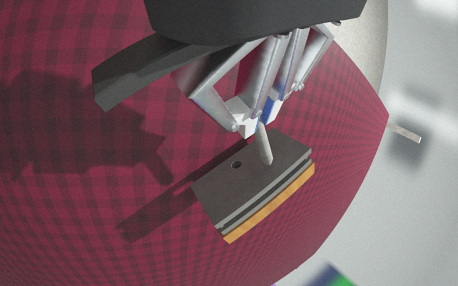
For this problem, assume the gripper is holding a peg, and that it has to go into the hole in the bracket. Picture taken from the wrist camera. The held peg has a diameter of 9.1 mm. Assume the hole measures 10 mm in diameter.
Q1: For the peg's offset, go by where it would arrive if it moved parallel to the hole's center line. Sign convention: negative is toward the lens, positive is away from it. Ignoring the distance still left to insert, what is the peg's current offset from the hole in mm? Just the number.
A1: -18.1

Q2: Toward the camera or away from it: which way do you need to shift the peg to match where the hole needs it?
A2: Away

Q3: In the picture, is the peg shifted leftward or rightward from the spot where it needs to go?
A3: It's shifted rightward.

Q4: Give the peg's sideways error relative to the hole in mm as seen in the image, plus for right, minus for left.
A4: +28.0 mm
